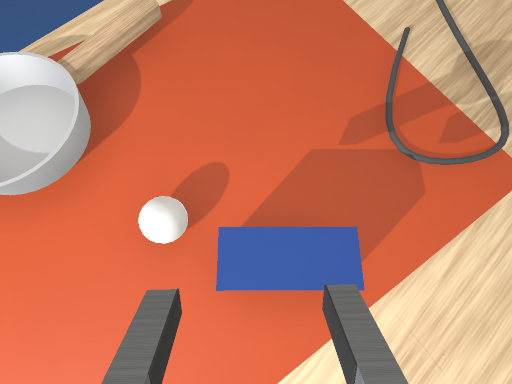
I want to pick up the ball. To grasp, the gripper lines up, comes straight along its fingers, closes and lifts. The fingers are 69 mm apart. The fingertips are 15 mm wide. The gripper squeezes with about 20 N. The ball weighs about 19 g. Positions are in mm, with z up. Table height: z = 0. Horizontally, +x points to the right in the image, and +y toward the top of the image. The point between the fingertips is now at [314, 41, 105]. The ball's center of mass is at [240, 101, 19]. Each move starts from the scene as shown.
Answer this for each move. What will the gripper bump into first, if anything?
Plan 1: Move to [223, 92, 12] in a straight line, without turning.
The block
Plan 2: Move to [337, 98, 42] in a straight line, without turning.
The block
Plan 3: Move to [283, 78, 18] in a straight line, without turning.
The block
